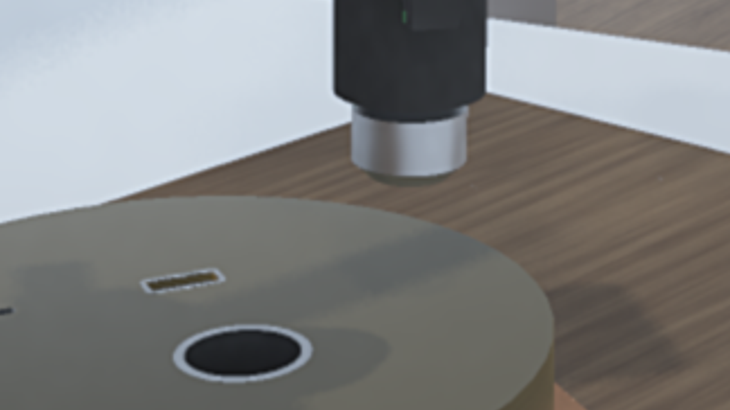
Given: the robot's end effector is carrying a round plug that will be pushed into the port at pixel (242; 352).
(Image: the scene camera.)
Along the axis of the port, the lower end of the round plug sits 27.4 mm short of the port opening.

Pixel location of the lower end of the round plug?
(408, 174)

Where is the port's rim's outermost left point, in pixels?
(183, 355)

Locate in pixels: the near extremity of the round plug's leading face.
(410, 187)

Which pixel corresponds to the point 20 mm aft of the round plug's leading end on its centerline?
(410, 53)

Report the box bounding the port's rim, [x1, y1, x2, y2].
[183, 329, 302, 377]

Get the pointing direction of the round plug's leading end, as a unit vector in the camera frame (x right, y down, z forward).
[-0.01, 0.96, 0.27]

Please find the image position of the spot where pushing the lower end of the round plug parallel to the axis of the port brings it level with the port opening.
(412, 332)

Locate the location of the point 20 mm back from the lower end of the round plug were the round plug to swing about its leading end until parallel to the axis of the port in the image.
(405, 54)

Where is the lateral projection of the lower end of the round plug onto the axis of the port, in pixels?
(235, 192)

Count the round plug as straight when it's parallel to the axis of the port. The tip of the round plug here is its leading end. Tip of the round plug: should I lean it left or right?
Right.

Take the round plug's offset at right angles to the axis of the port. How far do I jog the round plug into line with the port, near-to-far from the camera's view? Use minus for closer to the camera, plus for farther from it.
-5.4 mm

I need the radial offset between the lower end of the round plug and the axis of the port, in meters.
0.0281 m
